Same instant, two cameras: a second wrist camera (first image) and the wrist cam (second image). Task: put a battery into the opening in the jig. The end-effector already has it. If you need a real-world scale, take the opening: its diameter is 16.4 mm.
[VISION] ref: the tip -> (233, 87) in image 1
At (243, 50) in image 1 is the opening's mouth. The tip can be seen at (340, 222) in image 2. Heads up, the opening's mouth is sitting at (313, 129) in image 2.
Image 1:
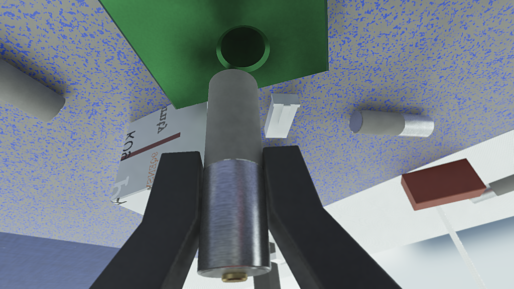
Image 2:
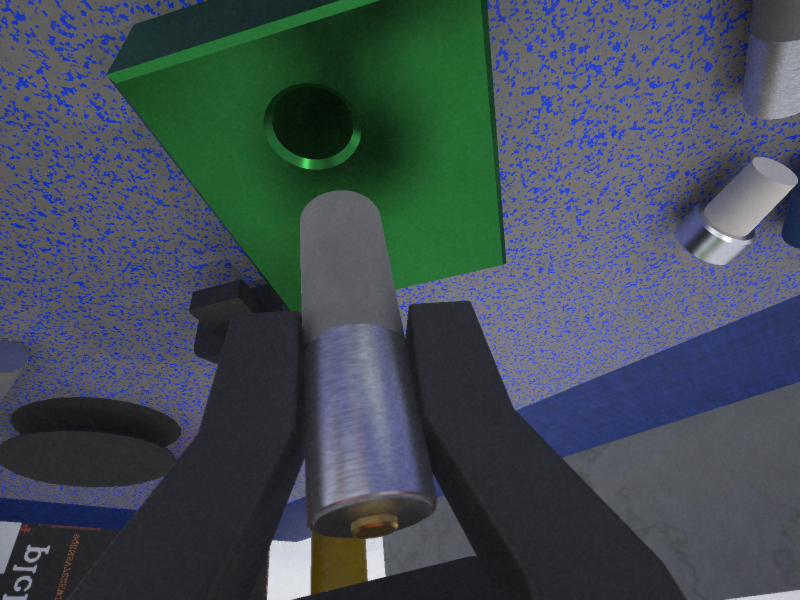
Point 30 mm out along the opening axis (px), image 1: (250, 110)
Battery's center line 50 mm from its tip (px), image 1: (234, 273)
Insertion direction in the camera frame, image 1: [-0.10, -0.80, 0.60]
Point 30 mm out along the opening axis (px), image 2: (311, 235)
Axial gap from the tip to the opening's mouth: 23.4 mm
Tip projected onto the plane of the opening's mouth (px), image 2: (337, 144)
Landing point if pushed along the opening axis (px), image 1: (230, 42)

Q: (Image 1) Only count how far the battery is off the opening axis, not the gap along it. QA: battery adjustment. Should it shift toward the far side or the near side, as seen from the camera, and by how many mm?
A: Far side, 3.8 mm

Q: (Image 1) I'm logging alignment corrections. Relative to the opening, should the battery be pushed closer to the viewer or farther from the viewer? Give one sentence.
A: It should be pushed farther from the viewer.

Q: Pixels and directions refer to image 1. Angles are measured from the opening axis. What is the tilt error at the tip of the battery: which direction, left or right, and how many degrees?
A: Right, 3°

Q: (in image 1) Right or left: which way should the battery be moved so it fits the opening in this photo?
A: right

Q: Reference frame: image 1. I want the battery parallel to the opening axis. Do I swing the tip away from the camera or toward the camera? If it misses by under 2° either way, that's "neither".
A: Away

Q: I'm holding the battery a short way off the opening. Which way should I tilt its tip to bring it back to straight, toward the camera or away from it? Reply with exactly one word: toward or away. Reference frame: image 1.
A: away

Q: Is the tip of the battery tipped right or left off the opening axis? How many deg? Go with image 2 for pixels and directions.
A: Left, 2°

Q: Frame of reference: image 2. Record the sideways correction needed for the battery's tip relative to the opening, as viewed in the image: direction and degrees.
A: Right, 2°

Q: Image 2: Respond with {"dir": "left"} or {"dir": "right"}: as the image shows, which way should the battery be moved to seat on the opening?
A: {"dir": "left"}

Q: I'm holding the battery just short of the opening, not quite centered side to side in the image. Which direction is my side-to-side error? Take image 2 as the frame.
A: Rightward.

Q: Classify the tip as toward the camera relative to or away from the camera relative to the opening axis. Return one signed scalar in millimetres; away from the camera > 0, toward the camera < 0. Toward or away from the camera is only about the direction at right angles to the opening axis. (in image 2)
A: 3.2

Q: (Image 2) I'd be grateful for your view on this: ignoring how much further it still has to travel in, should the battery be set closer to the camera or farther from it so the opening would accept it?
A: closer
